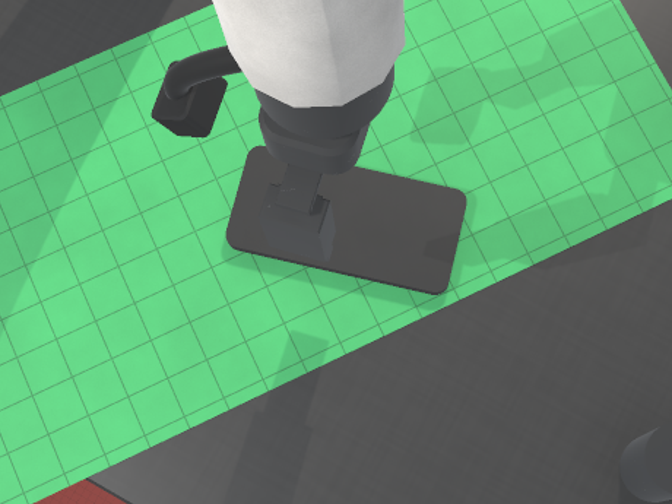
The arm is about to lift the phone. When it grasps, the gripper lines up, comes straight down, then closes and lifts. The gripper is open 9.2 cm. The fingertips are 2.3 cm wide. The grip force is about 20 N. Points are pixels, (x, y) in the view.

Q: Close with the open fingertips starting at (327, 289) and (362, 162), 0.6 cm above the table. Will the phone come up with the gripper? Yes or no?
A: Yes
